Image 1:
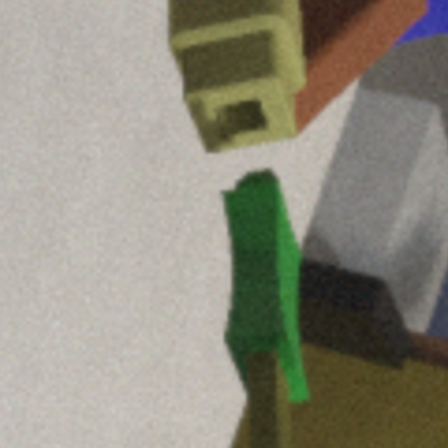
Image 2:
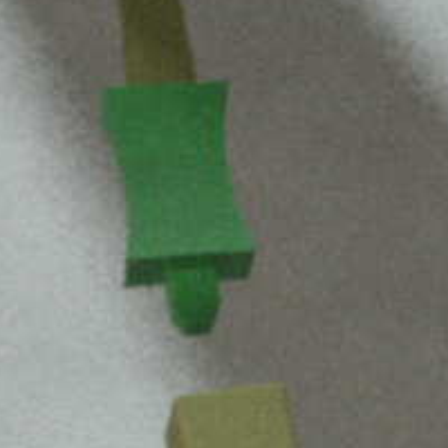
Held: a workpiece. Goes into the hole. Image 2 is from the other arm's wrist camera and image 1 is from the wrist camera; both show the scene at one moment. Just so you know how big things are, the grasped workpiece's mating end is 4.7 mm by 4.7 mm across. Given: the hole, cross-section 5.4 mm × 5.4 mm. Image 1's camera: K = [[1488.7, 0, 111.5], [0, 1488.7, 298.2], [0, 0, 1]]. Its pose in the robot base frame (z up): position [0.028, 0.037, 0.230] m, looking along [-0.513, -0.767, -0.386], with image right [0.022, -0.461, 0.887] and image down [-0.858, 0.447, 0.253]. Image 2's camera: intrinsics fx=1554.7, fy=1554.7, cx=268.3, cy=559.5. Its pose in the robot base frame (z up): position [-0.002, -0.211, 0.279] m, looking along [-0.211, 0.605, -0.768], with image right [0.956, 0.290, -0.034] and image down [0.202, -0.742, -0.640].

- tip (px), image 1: x=260, y=177
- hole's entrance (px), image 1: x=240, y=118
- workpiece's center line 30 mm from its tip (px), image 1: x=268, y=406
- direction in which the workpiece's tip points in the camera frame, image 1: [0.03, -0.81, 0.59]
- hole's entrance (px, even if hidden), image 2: x=222, y=409
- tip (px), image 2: x=197, y=329
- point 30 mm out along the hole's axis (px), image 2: x=169, y=139
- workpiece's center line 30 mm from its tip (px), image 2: x=158, y=65
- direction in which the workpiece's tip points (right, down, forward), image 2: [0.15, 0.95, -0.27]
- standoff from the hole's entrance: 8 mm
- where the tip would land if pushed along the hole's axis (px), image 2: x=212, y=404
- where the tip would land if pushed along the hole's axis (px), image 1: x=257, y=123
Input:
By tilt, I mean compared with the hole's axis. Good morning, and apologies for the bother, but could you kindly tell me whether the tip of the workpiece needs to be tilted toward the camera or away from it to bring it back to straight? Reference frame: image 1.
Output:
Toward
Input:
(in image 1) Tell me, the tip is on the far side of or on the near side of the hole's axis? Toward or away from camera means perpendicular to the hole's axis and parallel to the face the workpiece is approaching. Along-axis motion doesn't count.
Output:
far side
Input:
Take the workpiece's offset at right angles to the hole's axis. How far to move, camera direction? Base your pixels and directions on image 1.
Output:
1 mm toward the camera.
